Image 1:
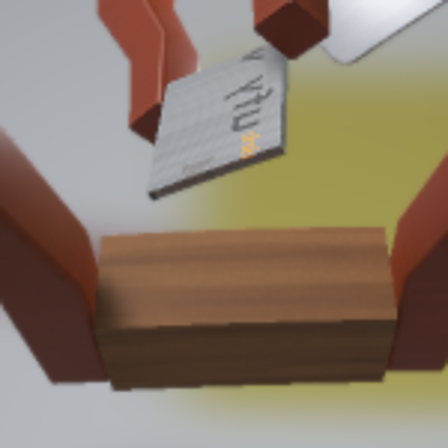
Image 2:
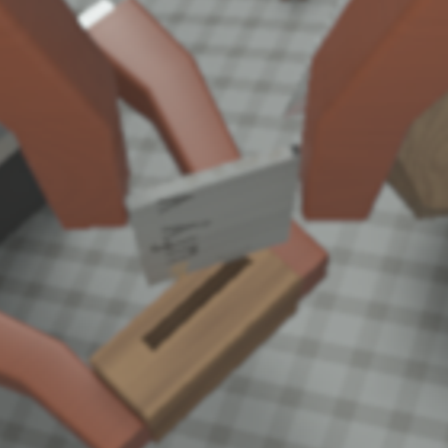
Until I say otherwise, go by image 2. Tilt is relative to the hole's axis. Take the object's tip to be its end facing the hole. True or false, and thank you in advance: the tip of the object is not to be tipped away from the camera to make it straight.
True

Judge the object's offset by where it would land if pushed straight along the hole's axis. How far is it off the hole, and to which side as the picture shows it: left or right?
3.8 mm to the right

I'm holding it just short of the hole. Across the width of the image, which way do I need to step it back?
To the left.

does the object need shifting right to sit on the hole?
no

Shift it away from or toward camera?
Away

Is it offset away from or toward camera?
Toward

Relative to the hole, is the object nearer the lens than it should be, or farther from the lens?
Nearer

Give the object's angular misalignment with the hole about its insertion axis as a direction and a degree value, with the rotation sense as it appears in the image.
clockwise 26 deg

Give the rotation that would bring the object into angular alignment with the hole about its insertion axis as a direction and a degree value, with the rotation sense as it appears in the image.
anticlockwise 26 deg

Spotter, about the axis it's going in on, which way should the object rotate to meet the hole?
Counterclockwise

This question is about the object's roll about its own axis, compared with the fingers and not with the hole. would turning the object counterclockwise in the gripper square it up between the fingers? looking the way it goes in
no

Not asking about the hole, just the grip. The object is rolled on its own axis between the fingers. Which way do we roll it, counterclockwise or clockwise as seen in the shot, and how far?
Clockwise, 17°

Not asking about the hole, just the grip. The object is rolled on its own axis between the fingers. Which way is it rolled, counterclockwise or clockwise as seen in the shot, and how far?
Counterclockwise, 17°
